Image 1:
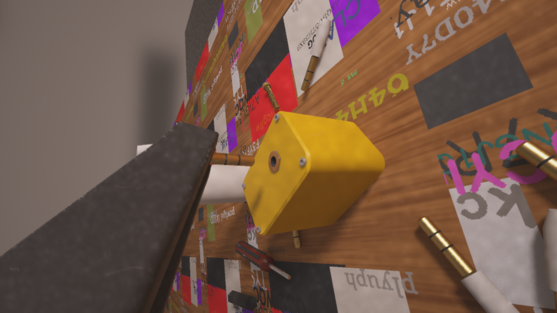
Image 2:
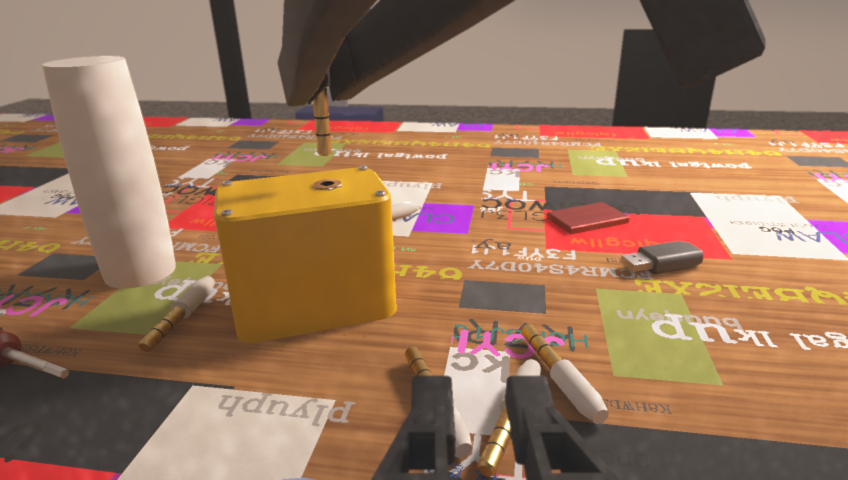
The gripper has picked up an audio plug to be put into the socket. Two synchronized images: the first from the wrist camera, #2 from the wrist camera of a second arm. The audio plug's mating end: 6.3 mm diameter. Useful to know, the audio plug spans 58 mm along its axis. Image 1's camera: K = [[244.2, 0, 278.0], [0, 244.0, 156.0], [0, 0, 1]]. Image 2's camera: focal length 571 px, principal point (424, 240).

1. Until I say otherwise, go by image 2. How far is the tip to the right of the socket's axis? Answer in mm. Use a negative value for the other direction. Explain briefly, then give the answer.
Tip at (324, 154), socket at (327, 183)
Gap along the axis ≈ 13.6 mm
Pushed straight in, it lands at (327, 183)
Its miss has a component of 0.1 px to the right
Scale that way ≈ 2.21 px/mm
Offset = 0.1 / 2.21 = 0.0 mm
Answer: 0.0
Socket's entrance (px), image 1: (273, 161)
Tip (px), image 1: (253, 161)
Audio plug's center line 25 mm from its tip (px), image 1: (209, 158)
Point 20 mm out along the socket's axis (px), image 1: (242, 160)
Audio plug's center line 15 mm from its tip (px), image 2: (322, 121)
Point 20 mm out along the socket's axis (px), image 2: (323, 140)
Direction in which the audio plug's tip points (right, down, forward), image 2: [0.01, 0.92, 0.39]
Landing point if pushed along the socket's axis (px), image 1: (273, 161)

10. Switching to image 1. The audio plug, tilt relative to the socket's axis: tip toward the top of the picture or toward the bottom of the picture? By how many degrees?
2 degrees down
